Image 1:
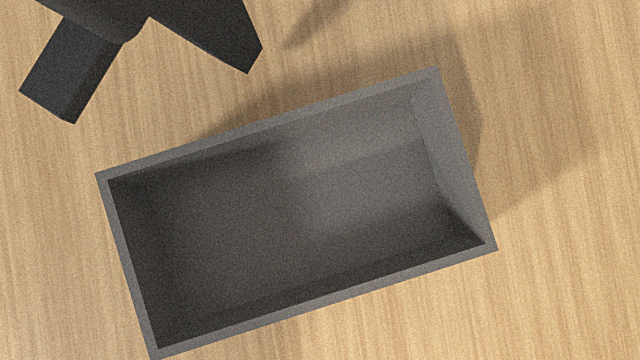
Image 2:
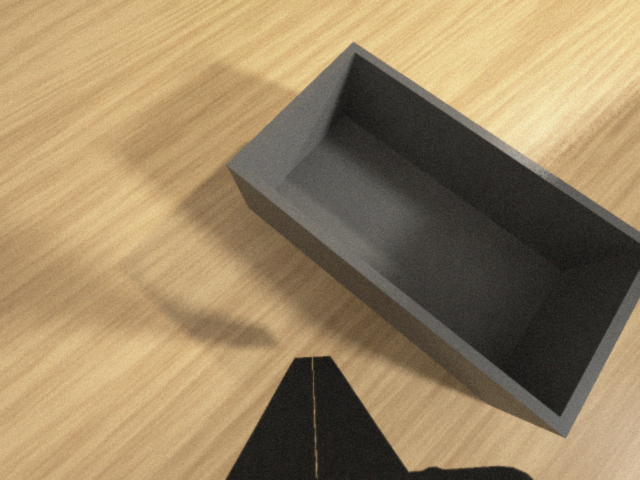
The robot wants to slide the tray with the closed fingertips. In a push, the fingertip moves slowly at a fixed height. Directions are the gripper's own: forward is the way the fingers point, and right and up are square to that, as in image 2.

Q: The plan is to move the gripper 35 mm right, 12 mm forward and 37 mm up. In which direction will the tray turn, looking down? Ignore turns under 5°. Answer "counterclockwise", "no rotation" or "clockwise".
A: no rotation

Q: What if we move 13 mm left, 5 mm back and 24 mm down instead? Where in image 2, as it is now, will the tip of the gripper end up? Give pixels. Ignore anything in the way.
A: (281, 433)
